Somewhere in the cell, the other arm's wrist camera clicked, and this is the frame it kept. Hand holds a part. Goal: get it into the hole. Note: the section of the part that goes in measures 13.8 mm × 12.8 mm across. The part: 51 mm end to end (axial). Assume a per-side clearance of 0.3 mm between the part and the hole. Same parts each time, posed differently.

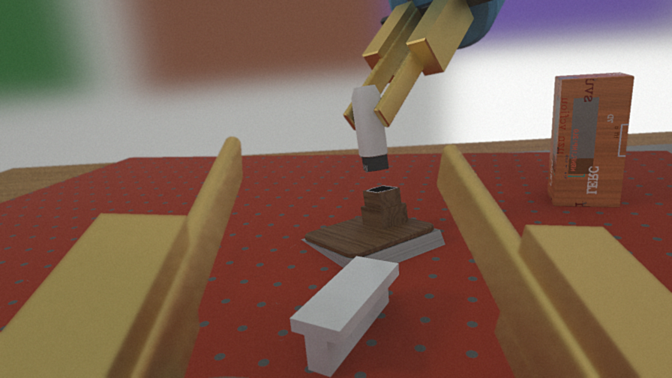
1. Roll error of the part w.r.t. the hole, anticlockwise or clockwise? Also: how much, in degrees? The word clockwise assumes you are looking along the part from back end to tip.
Clockwise, 18 degrees
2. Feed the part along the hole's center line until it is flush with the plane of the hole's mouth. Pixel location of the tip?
[378, 189]
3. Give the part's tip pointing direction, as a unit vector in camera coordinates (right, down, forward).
[0.15, 0.97, 0.19]
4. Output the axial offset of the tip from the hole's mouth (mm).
12.7 mm

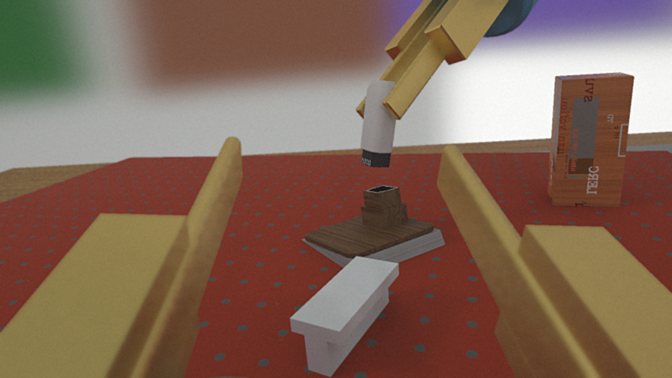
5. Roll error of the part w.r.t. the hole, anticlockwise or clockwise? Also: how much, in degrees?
0 degrees
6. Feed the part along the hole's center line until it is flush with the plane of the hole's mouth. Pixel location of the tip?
[377, 189]
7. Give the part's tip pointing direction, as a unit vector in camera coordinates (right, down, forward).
[-0.10, 0.96, 0.24]
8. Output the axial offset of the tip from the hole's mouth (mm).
15.8 mm

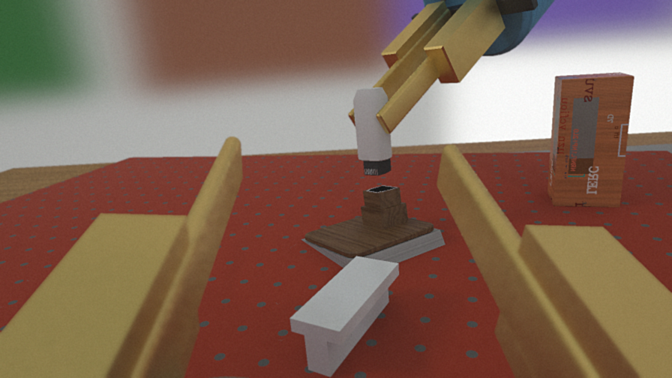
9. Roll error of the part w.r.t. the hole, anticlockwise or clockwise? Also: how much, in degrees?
Anticlockwise, 25 degrees
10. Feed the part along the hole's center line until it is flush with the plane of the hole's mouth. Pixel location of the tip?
[378, 190]
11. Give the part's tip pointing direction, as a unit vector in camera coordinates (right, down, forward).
[0.10, 0.96, 0.26]
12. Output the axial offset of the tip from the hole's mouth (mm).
11.1 mm
